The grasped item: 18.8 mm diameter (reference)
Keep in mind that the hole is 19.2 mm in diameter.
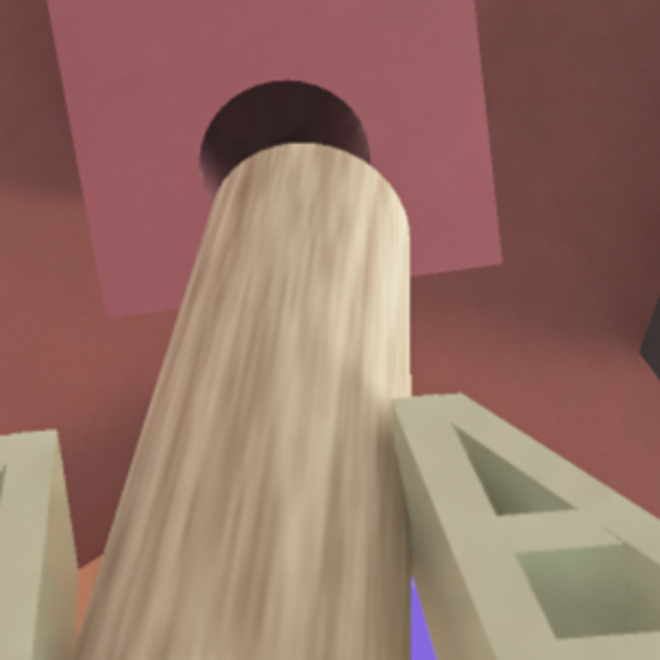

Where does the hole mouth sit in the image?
(284, 160)
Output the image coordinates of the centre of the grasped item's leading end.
(308, 225)
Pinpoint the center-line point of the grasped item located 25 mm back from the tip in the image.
(287, 365)
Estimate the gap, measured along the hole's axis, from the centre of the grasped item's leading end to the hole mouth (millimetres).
21.9
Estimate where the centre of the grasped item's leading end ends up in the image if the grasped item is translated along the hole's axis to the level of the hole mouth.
(281, 143)
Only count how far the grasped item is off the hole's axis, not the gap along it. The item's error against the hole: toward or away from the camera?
Toward
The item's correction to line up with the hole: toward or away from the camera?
Away
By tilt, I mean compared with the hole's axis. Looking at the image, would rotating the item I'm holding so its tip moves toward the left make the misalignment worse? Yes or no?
No
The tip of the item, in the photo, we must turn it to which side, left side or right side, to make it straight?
left
